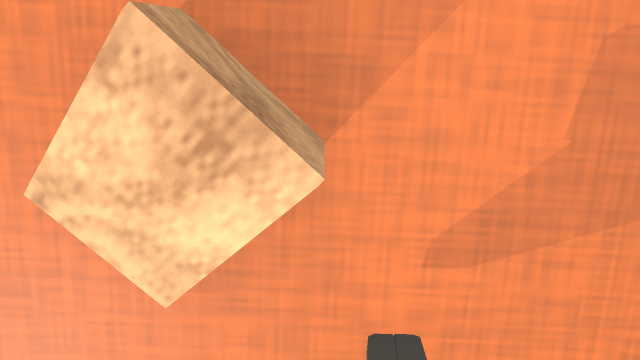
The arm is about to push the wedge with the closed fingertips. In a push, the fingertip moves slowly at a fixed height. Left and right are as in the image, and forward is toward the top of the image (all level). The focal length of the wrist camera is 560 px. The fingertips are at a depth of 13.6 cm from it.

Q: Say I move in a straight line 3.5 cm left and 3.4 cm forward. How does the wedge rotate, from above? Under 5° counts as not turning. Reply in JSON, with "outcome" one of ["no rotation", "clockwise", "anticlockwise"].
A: {"outcome": "no rotation"}
